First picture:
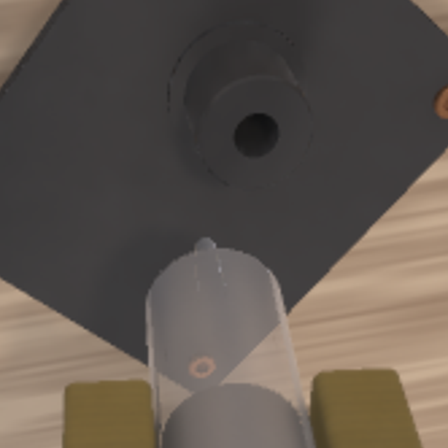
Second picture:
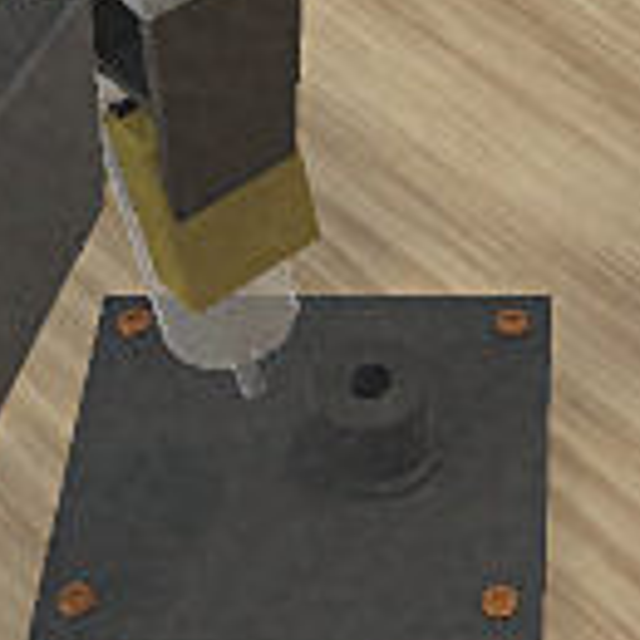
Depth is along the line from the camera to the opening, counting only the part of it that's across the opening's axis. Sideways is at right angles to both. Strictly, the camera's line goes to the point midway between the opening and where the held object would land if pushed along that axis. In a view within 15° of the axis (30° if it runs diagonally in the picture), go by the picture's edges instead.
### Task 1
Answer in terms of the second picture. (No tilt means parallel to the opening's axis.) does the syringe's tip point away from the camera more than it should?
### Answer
no
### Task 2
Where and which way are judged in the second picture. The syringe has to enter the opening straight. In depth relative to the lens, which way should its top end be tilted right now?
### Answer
Toward the lens
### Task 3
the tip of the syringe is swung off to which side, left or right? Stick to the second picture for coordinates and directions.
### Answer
right
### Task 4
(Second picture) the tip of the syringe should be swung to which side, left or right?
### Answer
left
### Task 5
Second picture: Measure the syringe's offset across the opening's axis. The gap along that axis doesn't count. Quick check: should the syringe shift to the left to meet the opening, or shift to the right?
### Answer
It should shift to the right.
